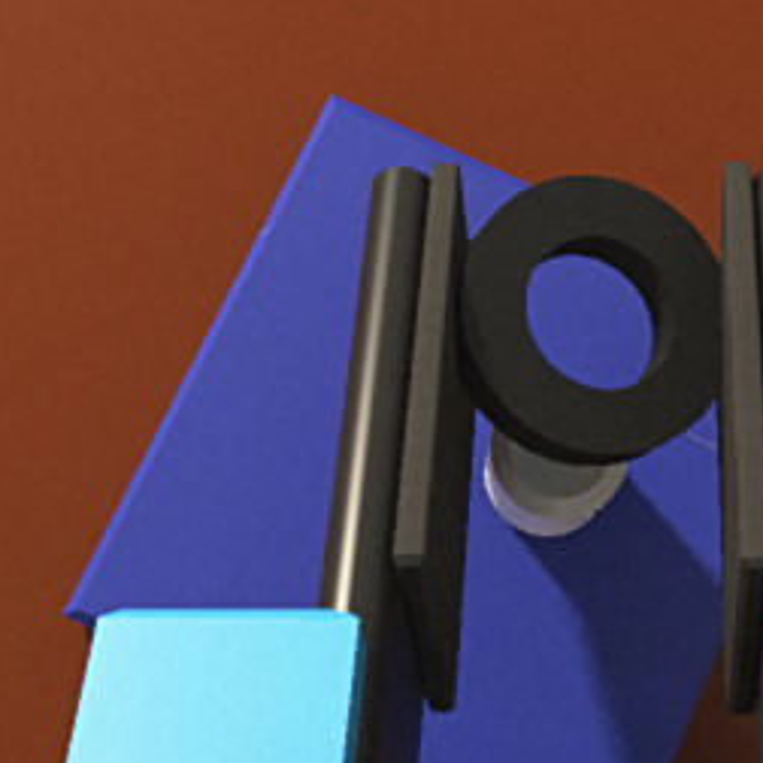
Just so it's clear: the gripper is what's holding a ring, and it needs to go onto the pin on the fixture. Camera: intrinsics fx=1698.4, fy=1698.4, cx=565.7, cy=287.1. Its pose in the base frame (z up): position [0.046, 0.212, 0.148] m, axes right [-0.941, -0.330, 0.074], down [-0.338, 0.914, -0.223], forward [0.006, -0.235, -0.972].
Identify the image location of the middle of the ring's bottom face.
(580, 329)
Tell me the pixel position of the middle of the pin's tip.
(561, 447)
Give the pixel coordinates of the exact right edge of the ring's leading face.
(709, 341)
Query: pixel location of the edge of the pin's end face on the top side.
(561, 397)
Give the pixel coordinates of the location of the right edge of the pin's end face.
(611, 448)
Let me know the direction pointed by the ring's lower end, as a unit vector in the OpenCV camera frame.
[-0.33, 0.30, 0.90]
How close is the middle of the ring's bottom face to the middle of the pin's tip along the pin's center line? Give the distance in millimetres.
Hard to tell when looking along the axis: roughly 6 to 19 mm. A look from the side would settle it.
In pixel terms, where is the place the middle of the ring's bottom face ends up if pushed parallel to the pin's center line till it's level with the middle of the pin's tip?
(571, 350)
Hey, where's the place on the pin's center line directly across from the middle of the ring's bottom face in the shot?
(569, 432)
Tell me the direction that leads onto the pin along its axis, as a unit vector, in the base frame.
[0.00, 0.00, -1.00]
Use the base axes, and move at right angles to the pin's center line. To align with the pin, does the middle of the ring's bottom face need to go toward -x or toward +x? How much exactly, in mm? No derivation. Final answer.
-x, 1.7 mm
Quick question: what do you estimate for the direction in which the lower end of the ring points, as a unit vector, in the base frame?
[0.21, 0.17, -0.96]
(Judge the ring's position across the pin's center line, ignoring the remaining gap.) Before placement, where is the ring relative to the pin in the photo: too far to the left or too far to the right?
It's too far to the right.
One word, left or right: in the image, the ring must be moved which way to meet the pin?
left
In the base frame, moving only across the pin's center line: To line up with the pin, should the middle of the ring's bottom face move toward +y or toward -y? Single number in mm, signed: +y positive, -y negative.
7.2
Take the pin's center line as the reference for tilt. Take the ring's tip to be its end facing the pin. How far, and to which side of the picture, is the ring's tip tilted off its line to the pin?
15° to the left
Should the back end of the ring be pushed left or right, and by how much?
Left, 15°
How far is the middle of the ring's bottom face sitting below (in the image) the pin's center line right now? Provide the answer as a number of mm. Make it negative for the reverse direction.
-7.4
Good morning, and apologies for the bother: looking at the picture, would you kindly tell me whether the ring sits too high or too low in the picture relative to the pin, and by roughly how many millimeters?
Too high, by 7.4 mm
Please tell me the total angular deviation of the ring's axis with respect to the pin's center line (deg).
16°
